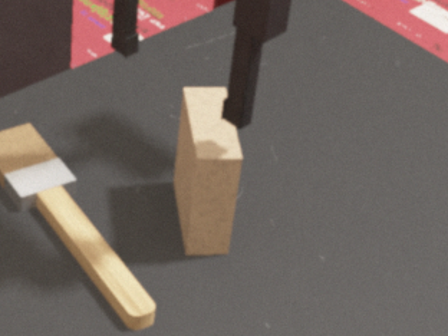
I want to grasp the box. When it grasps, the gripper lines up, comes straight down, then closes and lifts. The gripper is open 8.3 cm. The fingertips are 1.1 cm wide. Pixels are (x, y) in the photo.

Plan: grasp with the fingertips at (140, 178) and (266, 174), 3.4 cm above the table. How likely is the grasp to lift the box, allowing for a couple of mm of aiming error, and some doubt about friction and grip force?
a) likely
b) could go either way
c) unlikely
a
